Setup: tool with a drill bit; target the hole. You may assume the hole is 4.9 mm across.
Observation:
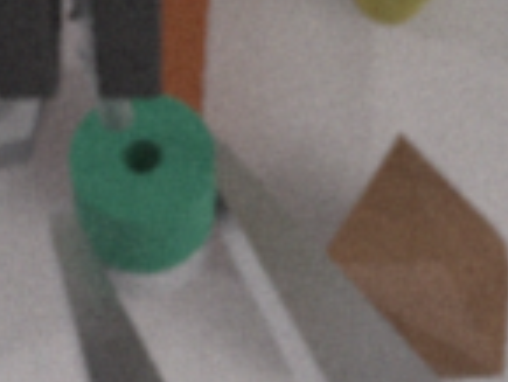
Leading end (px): [117, 117]
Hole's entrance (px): [142, 156]
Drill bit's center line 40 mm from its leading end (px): [82, 4]
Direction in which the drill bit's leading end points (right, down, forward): [0.05, 0.25, 0.97]
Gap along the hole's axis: 3 mm
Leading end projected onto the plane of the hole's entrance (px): [118, 130]
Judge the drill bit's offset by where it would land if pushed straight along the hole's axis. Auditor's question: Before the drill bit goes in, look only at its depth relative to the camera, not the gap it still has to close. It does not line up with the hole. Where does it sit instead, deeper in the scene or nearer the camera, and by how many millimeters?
Deeper in the scene, 4 mm
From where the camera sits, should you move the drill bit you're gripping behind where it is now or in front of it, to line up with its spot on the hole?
In front
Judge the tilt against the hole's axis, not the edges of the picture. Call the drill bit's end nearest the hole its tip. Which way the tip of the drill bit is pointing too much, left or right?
It points too much to the right.
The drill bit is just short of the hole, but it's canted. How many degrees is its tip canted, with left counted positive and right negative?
-4°
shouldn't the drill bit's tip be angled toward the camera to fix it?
yes
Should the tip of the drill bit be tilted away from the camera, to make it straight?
No
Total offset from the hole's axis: 5 mm
